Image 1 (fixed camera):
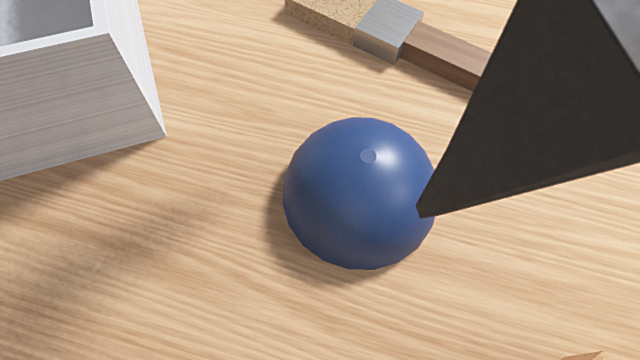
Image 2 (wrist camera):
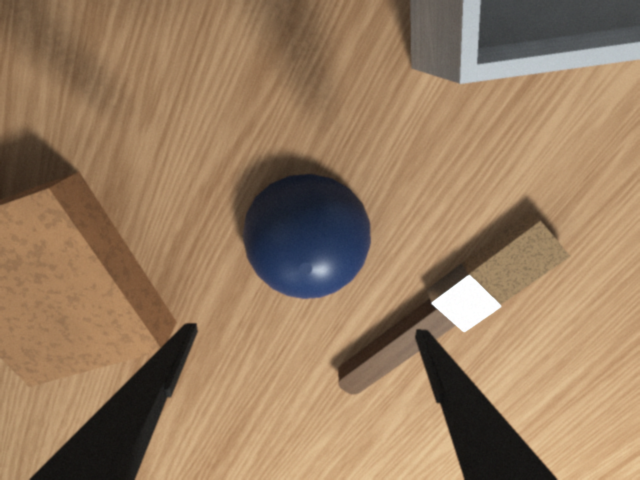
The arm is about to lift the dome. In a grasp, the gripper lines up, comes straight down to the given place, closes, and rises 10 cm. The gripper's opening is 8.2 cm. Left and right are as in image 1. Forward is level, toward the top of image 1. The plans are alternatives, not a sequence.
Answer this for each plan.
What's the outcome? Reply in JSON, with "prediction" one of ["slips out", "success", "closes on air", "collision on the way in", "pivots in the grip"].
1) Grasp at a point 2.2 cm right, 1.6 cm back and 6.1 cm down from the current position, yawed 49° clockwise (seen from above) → {"prediction": "slips out"}
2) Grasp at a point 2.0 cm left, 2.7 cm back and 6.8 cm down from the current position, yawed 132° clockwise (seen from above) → {"prediction": "slips out"}
